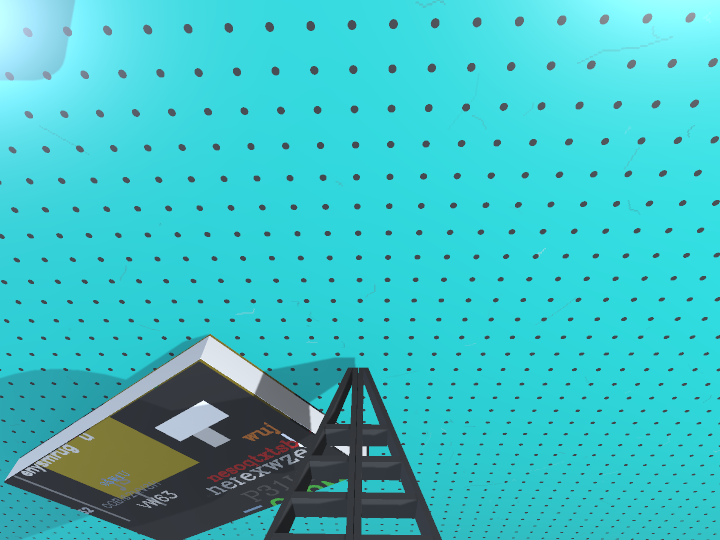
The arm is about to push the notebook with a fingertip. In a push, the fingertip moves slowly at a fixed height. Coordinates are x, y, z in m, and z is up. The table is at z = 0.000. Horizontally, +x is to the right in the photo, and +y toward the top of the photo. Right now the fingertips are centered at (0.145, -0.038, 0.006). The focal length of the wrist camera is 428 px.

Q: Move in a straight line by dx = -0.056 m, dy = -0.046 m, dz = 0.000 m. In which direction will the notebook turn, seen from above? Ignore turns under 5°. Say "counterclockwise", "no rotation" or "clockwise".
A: no rotation

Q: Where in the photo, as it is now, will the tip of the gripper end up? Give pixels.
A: (225, 441)

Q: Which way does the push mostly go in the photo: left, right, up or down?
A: left

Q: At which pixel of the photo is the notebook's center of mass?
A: (184, 463)

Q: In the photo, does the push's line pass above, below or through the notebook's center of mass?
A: Through it

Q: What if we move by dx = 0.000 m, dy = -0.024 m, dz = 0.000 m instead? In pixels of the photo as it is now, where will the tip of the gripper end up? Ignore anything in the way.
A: (358, 413)

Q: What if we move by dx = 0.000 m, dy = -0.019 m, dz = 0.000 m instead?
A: (358, 406)
